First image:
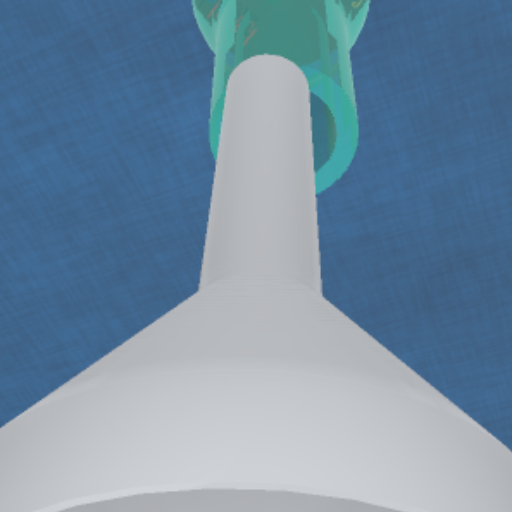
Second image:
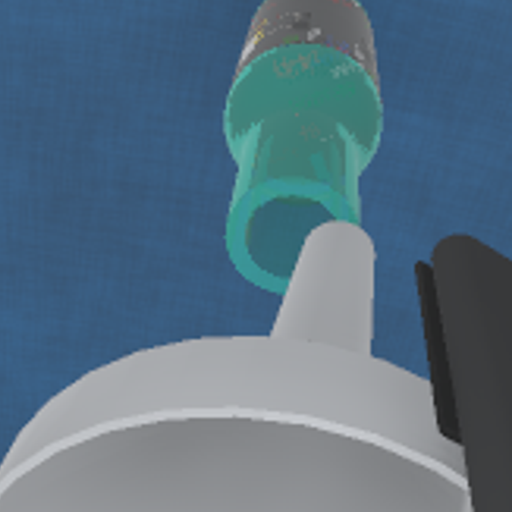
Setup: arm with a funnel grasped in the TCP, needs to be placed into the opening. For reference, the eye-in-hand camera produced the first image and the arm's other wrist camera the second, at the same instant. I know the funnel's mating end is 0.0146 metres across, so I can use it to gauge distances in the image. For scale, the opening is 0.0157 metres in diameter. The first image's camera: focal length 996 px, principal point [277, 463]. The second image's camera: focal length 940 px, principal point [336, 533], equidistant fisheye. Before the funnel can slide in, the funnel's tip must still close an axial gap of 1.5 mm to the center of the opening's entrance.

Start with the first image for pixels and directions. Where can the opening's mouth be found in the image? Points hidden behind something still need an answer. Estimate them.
[283, 136]

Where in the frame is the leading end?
[267, 92]

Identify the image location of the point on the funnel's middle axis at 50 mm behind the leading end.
[258, 349]

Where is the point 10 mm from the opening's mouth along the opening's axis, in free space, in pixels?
[284, 171]

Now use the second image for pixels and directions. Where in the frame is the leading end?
[338, 253]

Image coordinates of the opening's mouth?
[292, 238]

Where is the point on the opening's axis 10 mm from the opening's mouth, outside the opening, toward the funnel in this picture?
[290, 267]

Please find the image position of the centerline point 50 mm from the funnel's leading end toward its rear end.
[304, 426]

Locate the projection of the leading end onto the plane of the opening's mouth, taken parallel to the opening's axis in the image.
[338, 249]

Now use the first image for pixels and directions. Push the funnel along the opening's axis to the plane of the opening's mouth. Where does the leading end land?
[267, 87]

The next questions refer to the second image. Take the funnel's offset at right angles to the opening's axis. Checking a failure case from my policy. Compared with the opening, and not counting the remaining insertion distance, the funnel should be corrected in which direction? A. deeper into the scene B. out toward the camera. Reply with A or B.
B

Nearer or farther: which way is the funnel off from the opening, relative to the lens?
Farther

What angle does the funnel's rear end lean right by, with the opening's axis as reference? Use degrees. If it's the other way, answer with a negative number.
-5

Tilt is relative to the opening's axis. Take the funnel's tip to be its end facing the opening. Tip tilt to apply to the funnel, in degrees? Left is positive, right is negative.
+5°

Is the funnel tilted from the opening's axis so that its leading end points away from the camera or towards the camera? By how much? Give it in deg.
away, 4°

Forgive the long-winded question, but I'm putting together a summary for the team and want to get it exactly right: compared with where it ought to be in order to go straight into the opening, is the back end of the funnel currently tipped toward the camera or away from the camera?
Toward
